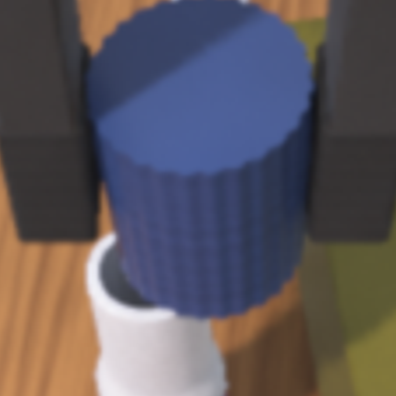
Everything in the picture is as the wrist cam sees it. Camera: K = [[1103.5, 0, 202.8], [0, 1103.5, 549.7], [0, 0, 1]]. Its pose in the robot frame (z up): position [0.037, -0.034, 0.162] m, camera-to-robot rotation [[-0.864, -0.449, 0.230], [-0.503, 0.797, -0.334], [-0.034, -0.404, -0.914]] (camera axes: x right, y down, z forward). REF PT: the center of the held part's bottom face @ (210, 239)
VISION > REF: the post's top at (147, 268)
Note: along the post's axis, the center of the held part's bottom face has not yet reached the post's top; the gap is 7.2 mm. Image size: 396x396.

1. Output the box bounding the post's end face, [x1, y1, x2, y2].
[86, 220, 207, 319]

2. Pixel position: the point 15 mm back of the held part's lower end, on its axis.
(203, 152)

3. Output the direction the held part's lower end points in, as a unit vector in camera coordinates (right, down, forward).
[0.06, 0.35, 0.94]

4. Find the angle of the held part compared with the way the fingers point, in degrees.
6 degrees

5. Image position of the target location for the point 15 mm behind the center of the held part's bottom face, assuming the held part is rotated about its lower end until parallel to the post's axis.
(206, 145)

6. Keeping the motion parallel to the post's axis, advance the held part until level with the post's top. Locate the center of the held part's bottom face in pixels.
(212, 277)

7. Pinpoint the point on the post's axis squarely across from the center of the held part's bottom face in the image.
(142, 230)

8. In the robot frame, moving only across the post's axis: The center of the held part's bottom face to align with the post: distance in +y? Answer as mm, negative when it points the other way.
+2.8

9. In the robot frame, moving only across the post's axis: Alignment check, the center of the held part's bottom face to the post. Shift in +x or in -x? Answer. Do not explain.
+x

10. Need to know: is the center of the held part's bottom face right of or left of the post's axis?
right

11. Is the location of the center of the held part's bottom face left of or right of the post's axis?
right

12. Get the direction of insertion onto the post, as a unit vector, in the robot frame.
[0.00, 0.00, -1.00]

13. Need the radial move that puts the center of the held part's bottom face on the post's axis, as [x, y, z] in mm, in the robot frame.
[7.8, 2.8, 0.0]

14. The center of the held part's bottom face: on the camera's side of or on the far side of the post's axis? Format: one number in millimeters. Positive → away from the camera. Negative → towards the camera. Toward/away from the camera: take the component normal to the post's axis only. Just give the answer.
-2.1

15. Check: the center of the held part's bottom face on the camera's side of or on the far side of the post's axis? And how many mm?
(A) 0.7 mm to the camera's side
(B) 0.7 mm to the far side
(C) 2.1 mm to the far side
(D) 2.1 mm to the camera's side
D

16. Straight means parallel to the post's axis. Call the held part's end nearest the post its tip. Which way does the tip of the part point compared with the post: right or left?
Right

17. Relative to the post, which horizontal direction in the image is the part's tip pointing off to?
Right

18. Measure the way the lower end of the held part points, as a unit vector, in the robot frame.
[0.01, -0.06, -1.00]

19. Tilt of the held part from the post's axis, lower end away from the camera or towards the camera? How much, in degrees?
away, 3 degrees

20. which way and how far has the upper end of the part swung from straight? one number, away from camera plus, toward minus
-3°
